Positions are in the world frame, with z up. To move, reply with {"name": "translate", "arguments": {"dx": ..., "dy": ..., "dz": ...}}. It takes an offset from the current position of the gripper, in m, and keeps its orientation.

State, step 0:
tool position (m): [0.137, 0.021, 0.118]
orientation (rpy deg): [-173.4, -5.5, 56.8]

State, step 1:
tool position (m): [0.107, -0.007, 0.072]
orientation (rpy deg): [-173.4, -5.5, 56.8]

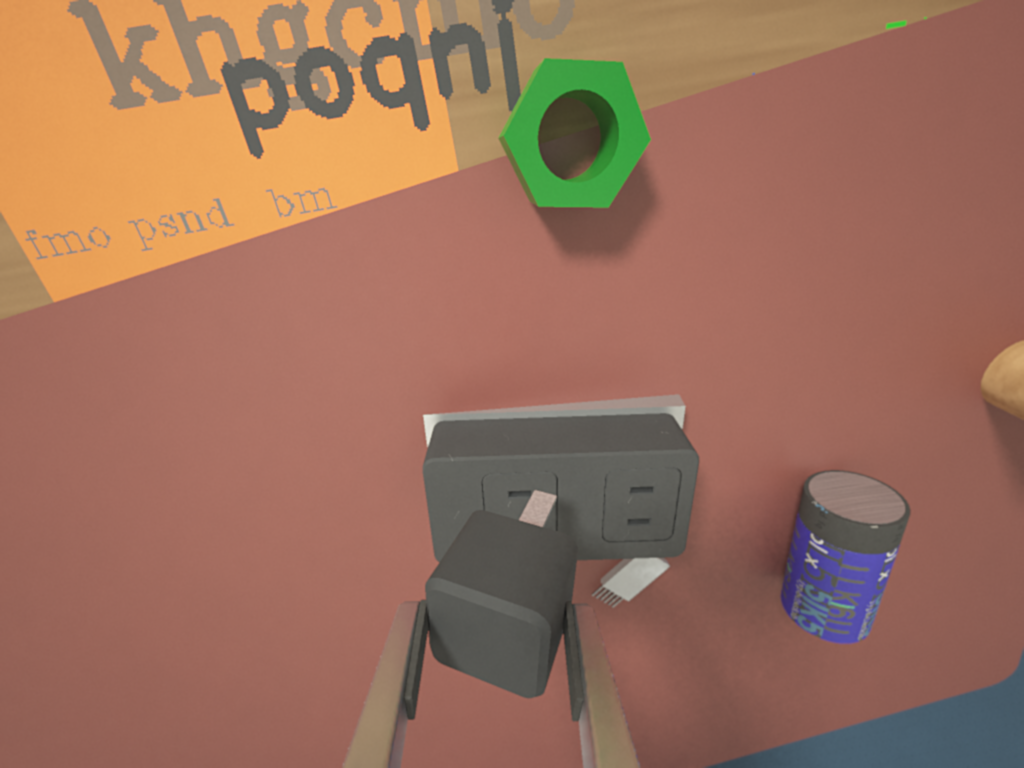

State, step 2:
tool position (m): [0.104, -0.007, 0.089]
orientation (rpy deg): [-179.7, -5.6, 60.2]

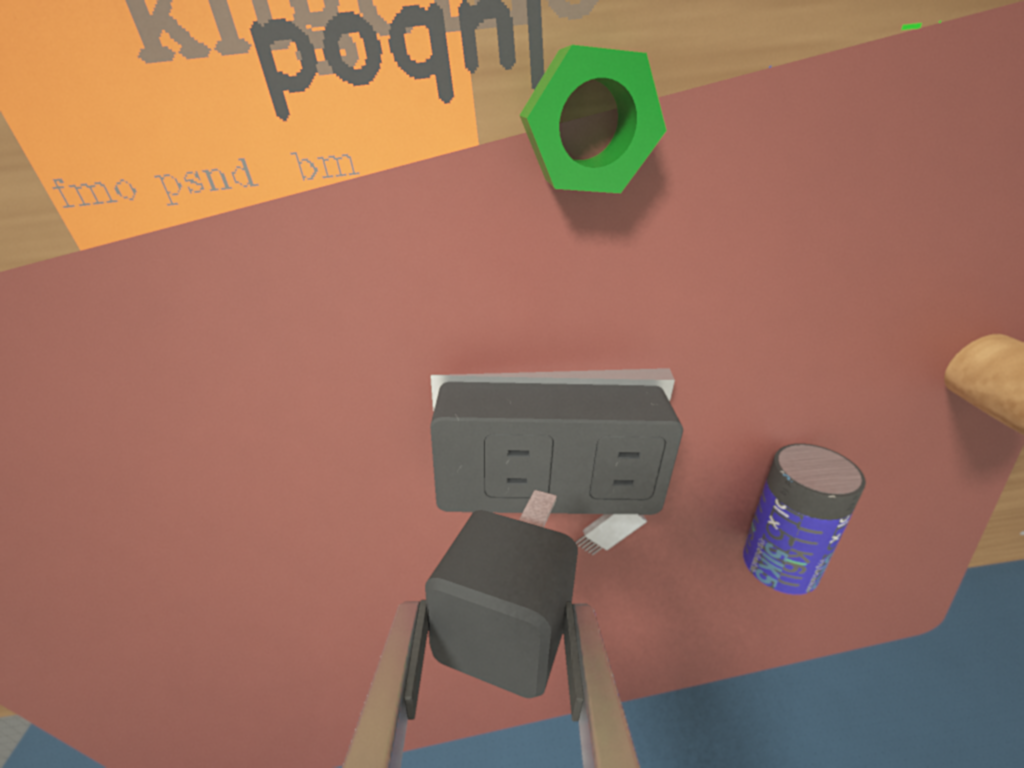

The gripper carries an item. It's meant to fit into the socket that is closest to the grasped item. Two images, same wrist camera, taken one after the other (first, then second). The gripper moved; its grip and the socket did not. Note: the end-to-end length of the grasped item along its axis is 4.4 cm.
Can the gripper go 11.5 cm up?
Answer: {"name": "translate", "arguments": {"dx": 0.000, "dy": 0.000, "dz": 0.115}}

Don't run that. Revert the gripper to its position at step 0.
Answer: {"name": "translate", "arguments": {"dx": 0.033, "dy": 0.028, "dz": 0.029}}
